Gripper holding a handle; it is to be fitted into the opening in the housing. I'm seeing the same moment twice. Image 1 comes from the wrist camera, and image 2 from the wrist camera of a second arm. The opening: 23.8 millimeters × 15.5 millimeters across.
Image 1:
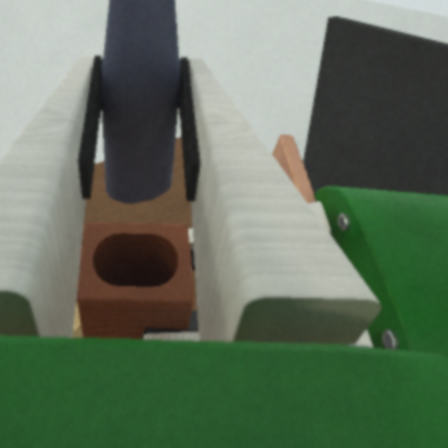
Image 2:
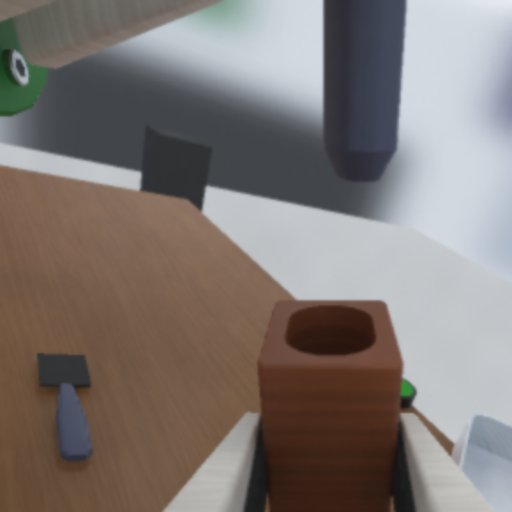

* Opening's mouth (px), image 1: [135, 258]
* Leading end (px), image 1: [138, 194]
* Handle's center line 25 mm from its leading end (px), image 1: [140, 123]
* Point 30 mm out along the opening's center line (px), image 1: [136, 192]
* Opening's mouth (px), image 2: [330, 327]
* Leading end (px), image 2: [357, 177]
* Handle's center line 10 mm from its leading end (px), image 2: [359, 98]
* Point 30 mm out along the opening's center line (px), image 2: [331, 130]
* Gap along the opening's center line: 24 mm
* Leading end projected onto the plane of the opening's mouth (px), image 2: [352, 328]
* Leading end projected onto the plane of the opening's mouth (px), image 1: [137, 245]
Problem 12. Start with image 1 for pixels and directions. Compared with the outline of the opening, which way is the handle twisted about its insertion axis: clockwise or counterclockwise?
It's twisted counterclockwise.
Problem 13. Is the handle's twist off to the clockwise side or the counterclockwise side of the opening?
counterclockwise
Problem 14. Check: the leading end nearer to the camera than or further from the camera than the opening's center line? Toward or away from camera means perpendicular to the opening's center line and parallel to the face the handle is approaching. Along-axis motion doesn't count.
Further
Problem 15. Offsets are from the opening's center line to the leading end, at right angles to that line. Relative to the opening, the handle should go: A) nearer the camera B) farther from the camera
A
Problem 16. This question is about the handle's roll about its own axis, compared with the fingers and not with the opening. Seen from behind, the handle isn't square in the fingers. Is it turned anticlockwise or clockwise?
anticlockwise
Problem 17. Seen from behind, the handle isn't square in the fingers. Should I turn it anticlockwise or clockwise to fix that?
clockwise
